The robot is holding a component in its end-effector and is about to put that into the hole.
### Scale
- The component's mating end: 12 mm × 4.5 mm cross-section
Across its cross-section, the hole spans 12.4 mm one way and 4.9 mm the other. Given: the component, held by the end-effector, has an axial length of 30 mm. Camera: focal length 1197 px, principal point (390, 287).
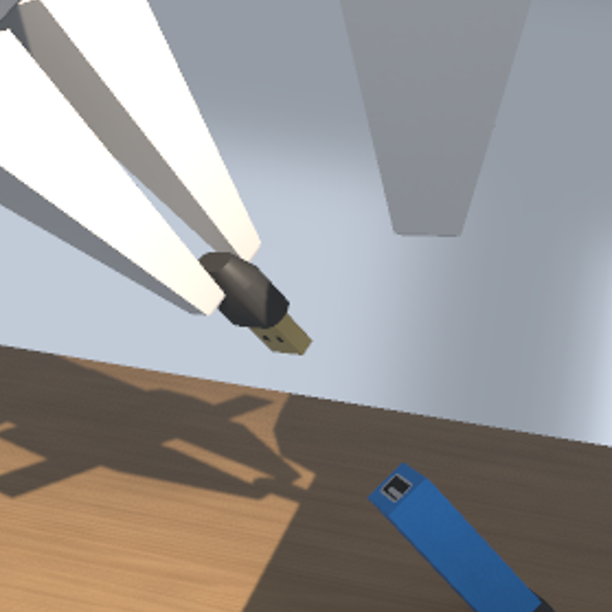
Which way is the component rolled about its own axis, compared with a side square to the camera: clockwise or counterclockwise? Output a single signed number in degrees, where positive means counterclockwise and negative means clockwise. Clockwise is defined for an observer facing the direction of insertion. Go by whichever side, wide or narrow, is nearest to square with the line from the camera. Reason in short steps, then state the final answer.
Across its tip, its midline runs from (287, 354) to (297, 339)
Square to the camera, that would run from (285, 353) to (299, 340)
So it's rolled about 24° counterclockwise
Answer: 24
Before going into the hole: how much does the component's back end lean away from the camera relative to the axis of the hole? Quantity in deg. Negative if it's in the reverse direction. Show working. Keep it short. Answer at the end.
If it were straight, the component would be seen about 78° from end-on
It's seen about 59° from end-on
Its back end leans 78 - 59 = 19° towards the camera, so its tip points away from the camera
Answer: -19
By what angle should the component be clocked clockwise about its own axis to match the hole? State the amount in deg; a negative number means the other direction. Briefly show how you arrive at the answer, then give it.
Across its tip, its midline runs from (287, 354) to (297, 339)
Matched to the hole, that would run from (285, 353) to (299, 339)
So it's rolled about 20° counterclockwise
Answer: 20
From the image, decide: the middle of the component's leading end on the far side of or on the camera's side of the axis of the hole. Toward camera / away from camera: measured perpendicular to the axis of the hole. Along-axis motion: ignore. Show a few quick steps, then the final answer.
Tip at (292, 346), hole at (395, 487)
Gap along the axis ≈ 42.0 mm
Pushed straight in, it lands at (407, 471)
Its miss has a component of 4.0 px away from the camera
Scale that way ≈ 1.44 px/mm
Offset = 4.0 / 1.44 = 2.8 mm
Answer: far side
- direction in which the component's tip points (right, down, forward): [0.55, 0.65, 0.53]
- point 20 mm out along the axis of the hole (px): (341, 429)
